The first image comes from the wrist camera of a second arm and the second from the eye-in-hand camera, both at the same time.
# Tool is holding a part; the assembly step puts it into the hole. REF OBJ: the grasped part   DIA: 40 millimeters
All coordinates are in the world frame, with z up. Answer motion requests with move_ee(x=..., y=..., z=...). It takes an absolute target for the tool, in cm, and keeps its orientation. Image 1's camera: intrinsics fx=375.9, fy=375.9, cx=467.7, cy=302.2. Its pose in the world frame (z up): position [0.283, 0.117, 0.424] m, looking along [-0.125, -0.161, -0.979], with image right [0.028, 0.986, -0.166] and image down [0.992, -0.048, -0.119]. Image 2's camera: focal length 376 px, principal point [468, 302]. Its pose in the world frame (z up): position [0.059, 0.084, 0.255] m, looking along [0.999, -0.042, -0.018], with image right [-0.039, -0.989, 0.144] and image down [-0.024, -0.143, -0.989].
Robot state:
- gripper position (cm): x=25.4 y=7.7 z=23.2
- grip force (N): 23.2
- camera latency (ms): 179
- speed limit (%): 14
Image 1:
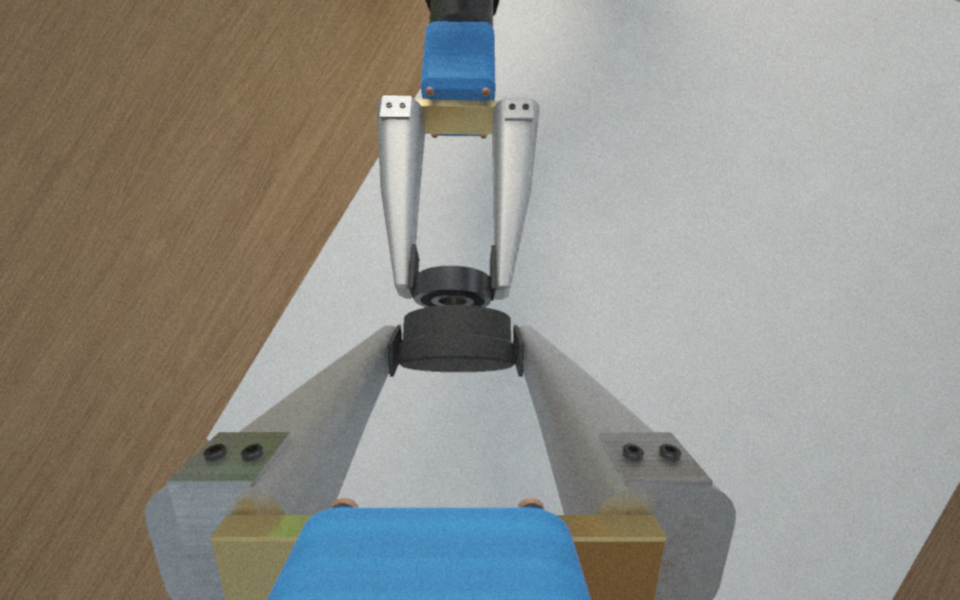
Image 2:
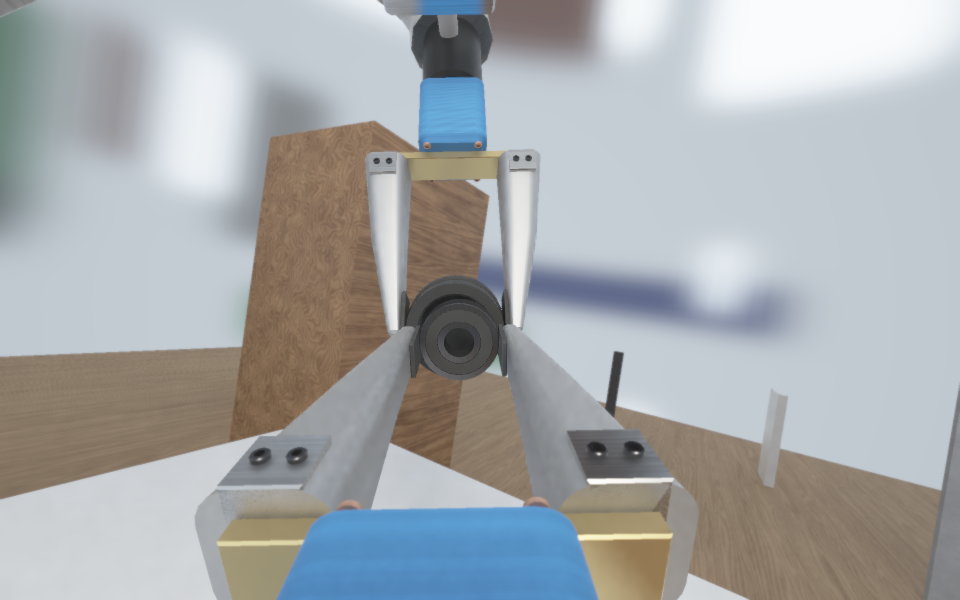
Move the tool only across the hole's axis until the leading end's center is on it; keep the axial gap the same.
move_ee(x=25.4, y=8.0, z=23.1)

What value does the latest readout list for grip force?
23.2 N
